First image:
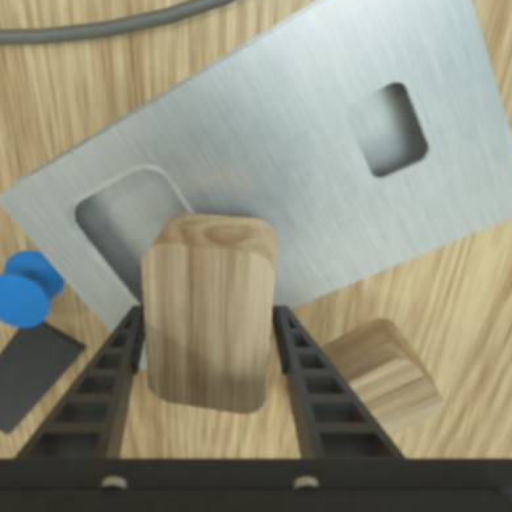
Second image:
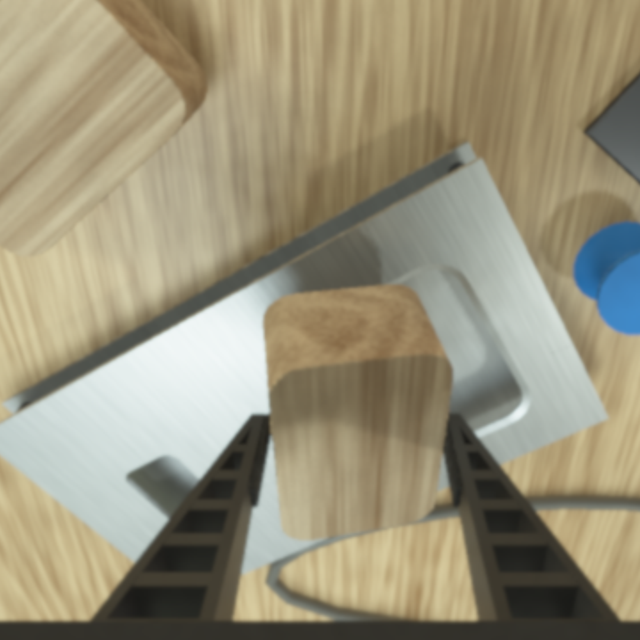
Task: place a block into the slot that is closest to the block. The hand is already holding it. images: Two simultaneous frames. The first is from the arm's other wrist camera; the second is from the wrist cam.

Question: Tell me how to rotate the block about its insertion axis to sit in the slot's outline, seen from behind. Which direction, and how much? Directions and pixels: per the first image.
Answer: Counterclockwise, 30 degrees
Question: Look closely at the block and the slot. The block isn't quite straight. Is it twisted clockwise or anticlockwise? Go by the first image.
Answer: clockwise
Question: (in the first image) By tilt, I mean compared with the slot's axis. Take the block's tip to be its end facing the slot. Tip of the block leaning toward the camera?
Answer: No
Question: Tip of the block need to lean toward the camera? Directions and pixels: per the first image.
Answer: Yes
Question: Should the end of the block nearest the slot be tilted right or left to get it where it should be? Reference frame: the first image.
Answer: left
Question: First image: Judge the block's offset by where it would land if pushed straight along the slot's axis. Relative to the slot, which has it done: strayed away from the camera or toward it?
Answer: away
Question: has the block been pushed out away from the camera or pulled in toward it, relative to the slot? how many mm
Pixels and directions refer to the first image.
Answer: pushed out away from the camera, 3.7 mm
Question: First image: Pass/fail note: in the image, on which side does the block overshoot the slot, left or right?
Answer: Right
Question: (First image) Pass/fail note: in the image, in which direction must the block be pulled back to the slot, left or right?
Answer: Left
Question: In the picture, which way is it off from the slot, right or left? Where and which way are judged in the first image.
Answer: right
